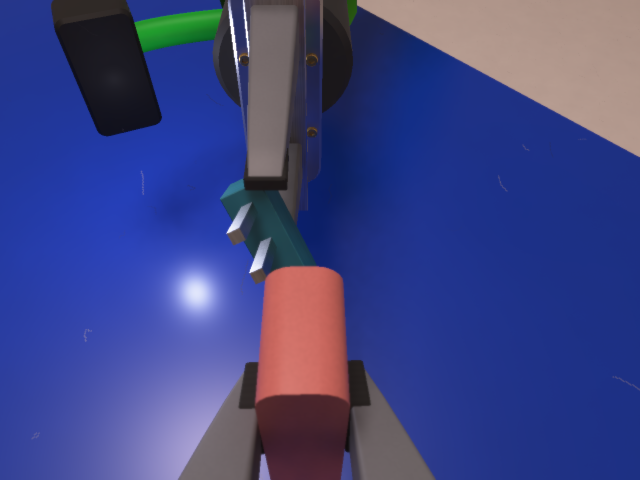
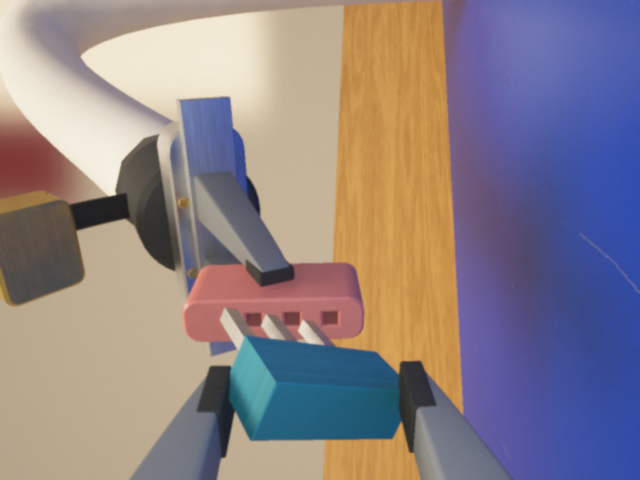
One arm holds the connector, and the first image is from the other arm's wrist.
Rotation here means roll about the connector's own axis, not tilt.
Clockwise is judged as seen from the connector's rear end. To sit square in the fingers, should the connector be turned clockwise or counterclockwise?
Counterclockwise
